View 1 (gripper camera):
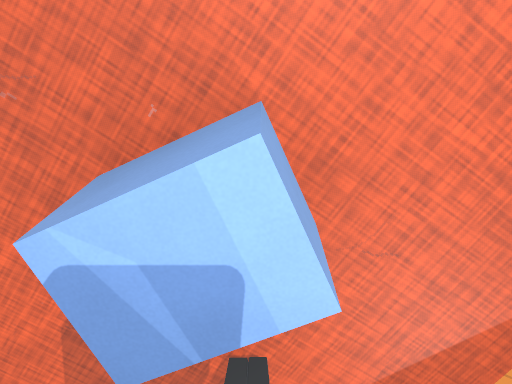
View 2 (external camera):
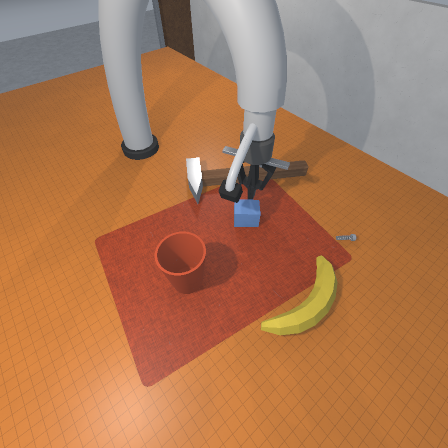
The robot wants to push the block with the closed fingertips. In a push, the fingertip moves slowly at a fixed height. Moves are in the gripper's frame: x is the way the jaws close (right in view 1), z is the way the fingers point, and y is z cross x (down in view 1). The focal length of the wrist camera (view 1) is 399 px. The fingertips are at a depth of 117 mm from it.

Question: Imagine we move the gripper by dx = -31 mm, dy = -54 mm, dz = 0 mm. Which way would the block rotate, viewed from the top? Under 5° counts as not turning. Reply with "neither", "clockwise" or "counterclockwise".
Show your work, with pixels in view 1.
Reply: The push goes from [249, 381] to [116, 212].
In view 1, it goes mostly up.
The center of mass is at [197, 231]. Projected to the push's height, it's at [203, 214].
The push's line passes left of the center of mass.
Pushing up, left of the center of mass, turns it clockwise.
Answer: clockwise
